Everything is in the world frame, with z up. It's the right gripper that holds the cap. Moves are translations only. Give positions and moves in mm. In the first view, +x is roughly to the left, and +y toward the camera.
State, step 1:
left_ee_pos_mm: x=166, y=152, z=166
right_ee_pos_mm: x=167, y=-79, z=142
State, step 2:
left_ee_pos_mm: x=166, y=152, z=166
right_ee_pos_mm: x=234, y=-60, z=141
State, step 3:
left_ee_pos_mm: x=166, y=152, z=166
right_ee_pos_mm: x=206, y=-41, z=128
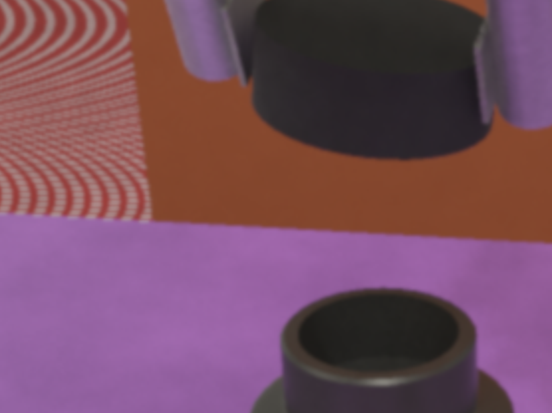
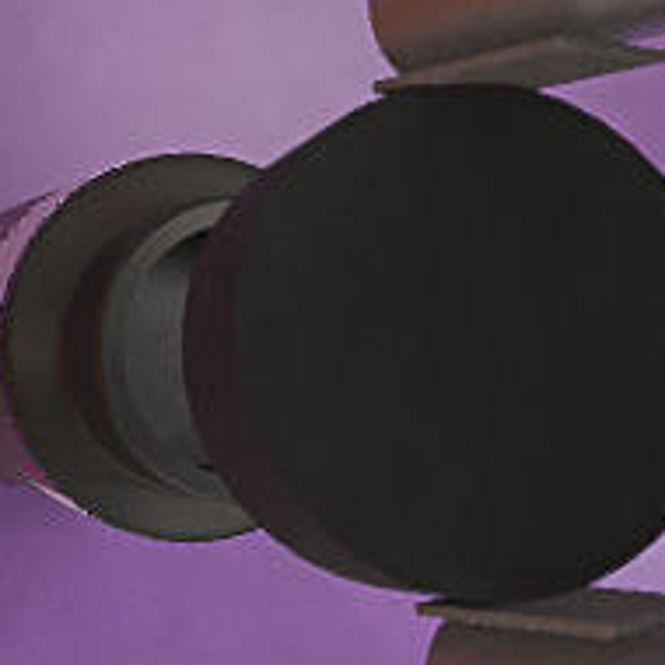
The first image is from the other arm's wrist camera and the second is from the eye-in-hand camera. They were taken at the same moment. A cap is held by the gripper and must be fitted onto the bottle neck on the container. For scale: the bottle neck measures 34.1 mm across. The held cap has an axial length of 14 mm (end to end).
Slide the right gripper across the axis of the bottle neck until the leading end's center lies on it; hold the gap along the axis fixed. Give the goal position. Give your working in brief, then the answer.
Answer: Now at x=206, y=-41, z=128
Move by x=1, y=1, z=0
x: 206 + 1 = 207
y: -41 + 1 = -40
z: 128 + 0 = 128
=> x=207, y=-40, z=128
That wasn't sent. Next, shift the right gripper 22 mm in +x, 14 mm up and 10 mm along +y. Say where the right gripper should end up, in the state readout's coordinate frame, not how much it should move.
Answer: x=228, y=-31, z=142
